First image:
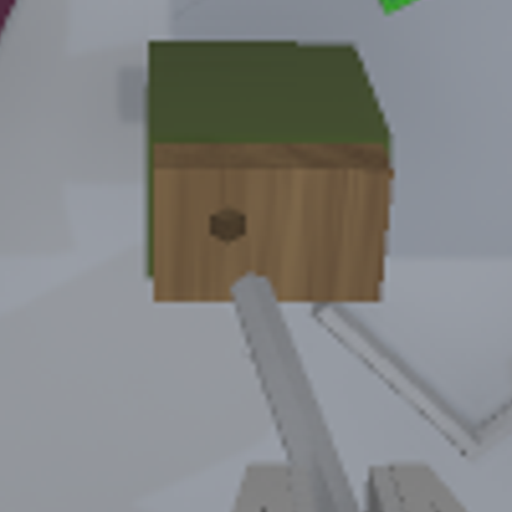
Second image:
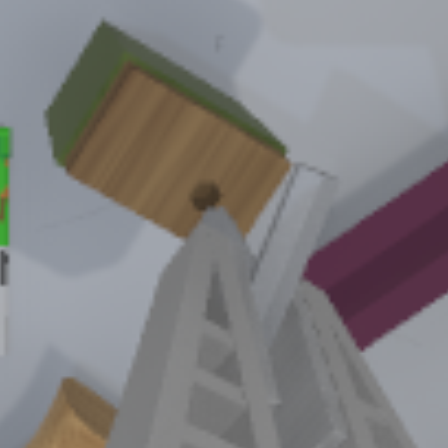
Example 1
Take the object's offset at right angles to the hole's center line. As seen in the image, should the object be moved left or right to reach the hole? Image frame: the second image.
Right

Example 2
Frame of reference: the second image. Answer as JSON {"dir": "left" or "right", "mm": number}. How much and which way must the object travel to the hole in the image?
{"dir": "right", "mm": 2}

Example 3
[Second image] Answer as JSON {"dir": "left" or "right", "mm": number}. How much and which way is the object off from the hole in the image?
{"dir": "left", "mm": 2}

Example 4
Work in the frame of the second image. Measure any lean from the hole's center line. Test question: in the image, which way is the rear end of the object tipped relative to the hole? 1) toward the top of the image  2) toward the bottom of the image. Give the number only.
1

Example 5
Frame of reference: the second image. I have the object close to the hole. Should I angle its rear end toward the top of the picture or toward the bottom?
Bottom

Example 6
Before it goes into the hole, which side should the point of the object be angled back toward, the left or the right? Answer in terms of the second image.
It should be angled back toward the left.
